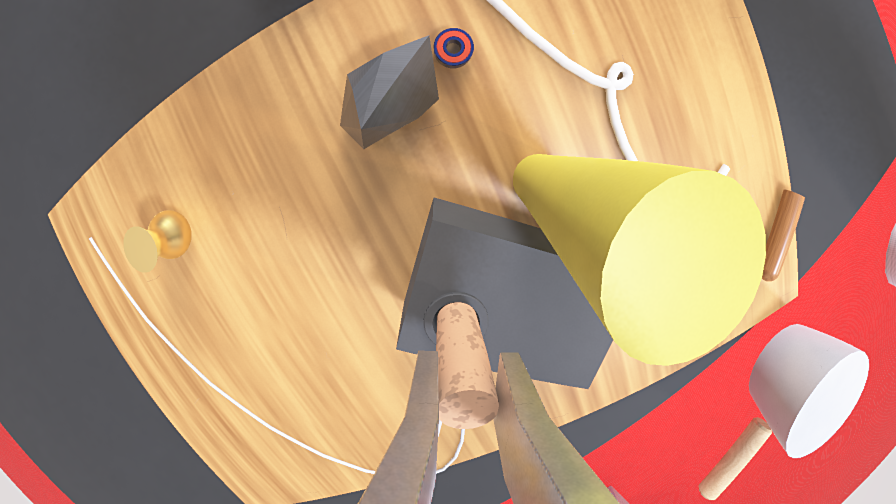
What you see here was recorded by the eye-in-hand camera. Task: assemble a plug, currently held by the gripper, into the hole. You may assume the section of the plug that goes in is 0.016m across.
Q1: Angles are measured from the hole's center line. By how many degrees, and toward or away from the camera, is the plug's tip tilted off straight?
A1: 11.3 degrees, toward the camera.

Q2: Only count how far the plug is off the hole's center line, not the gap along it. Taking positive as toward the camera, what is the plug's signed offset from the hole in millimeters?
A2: +4.3 mm

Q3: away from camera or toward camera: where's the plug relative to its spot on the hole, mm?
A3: toward camera, 4.3 mm

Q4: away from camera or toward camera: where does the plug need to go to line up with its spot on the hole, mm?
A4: away from camera, 4.3 mm
